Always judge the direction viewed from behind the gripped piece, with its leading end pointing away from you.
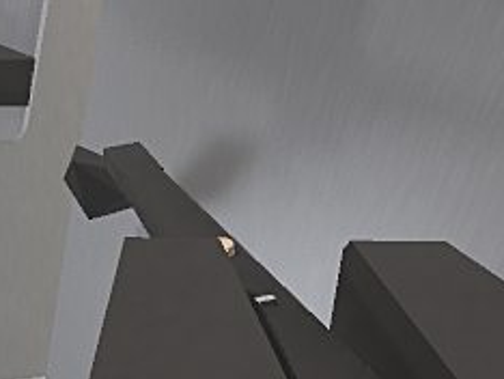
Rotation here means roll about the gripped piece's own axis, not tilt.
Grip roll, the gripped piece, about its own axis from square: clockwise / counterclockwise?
counterclockwise
